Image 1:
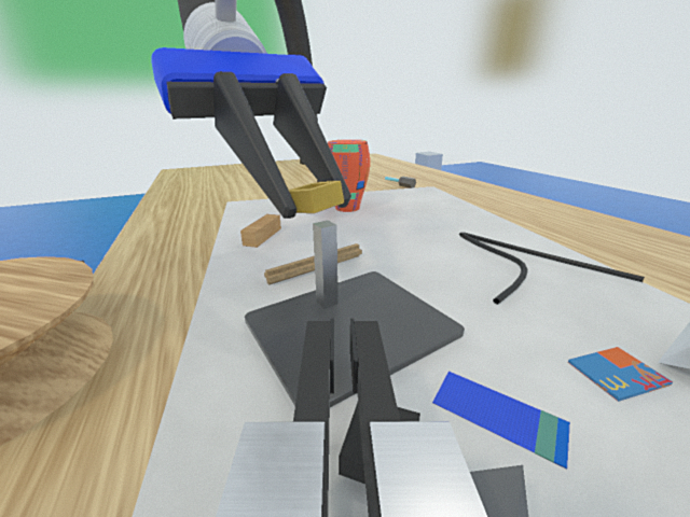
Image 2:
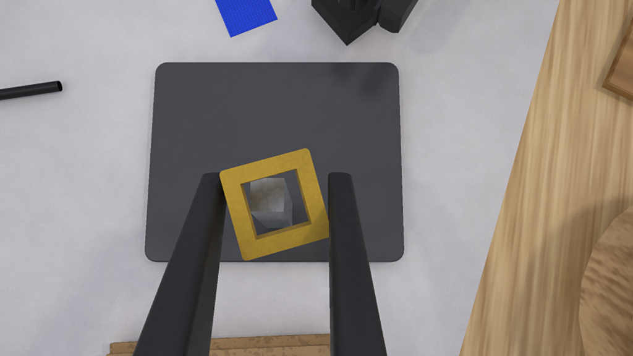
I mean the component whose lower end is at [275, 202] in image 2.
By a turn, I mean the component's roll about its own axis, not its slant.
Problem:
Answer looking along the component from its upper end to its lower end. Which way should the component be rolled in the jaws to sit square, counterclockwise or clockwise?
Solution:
clockwise

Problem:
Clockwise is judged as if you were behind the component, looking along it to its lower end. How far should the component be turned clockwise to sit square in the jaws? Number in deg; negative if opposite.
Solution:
15

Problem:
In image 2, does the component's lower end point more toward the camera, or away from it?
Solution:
away
